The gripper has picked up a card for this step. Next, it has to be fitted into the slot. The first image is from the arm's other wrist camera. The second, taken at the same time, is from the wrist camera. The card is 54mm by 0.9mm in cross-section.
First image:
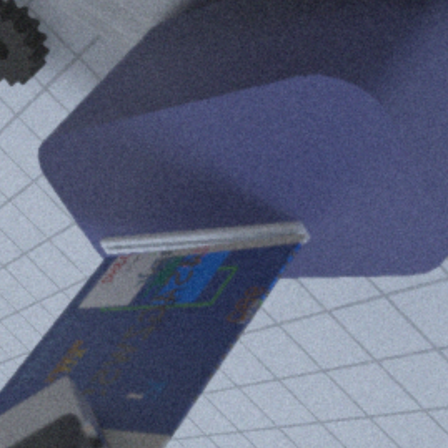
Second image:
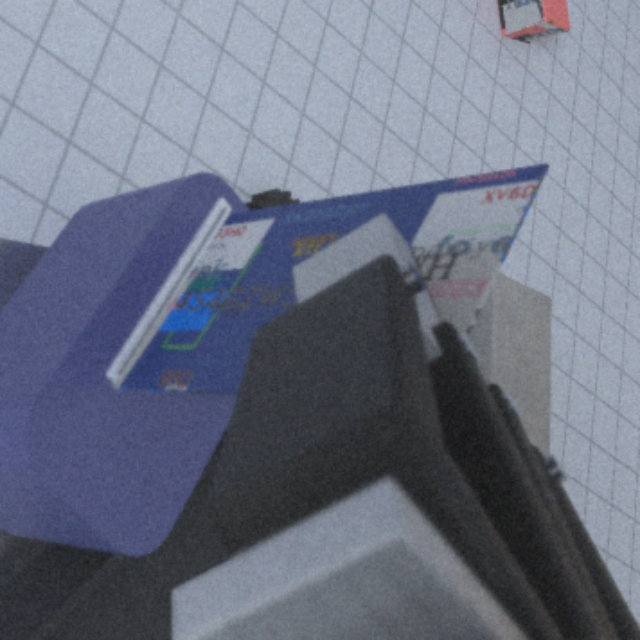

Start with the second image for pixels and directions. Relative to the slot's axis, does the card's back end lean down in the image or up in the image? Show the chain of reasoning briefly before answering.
Tip at (175, 296)
50 mm back along its center line: (333, 286)
If it were straight, that would be at (342, 272)
The difference has a component of 11.7 px down in the image
At about 5.2 px/mm, that's 11.7 / 5.2 = 2.2 mm
Its back end leans asin(2.2 / 50) = 3° that way, so its tip points up in the image
Answer: down
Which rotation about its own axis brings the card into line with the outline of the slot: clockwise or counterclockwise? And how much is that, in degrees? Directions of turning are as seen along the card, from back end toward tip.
0°
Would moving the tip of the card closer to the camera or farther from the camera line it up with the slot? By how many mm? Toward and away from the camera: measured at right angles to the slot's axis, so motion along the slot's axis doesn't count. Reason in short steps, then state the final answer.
The second image: tip at (175, 296), slot at (176, 285)
The first image: tip at (195, 247), slot at (189, 242)
Let g be the gap along the axis, d the offset away from the second image's camera, and s the offset downward in the second image
s ≈ 2.4 mm
In the second image it looks -0.4 mm out along the axis: 0.66 g + 0.75 d - 0.01 s = -0.4
In the first image it looks 1.7 mm across the axis (right is positive): -0.96 d - 0.27 s = 1.7
Solving: g = 2.2 mm, d = -2.4 mm
Answer: farther, 2.4 mm
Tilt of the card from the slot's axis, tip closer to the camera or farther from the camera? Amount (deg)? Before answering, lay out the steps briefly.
If it were straight, the card would be seen about 41° from end-on
It's seen about 38° from end-on
Its back end leans 41 - 38 = 3° closer to the camera, so its tip points farther from the camera
Answer: farther, 3°
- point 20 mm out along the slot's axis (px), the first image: (139, 302)
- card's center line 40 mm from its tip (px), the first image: (101, 374)
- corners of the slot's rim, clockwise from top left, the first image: (108, 246), (288, 233), (291, 238), (110, 250)
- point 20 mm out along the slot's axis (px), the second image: (234, 276)
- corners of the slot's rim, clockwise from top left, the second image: (222, 208), (225, 211), (123, 373), (119, 369)
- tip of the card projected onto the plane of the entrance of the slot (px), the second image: (169, 296)
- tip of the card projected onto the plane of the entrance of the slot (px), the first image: (201, 241)
